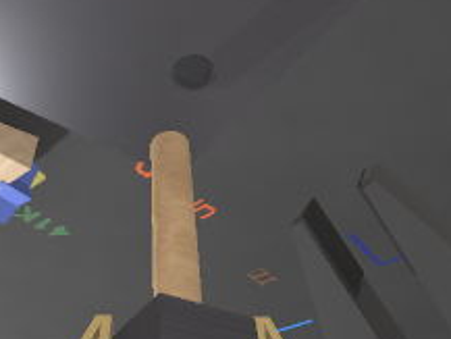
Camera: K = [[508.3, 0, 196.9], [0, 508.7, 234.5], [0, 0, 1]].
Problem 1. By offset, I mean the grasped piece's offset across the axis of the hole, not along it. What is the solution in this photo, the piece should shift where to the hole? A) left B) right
B
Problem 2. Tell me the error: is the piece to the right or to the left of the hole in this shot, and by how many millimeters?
To the left, 5.2 millimeters
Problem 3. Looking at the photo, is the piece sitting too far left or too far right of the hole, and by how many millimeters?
Too far left, 5.2 mm
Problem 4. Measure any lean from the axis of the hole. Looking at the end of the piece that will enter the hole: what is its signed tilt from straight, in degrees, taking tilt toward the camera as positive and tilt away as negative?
-3°
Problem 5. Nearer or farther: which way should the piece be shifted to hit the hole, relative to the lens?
Nearer
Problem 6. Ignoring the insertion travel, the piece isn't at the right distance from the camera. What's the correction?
Bring it closer to the camera.
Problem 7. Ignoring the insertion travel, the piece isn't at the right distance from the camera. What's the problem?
It's too far from the camera.
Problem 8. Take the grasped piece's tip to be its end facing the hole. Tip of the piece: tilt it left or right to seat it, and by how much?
Right by 4°
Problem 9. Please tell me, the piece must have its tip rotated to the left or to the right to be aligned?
To the right.
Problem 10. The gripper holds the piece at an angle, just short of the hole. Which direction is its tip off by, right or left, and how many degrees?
Left, 4 degrees
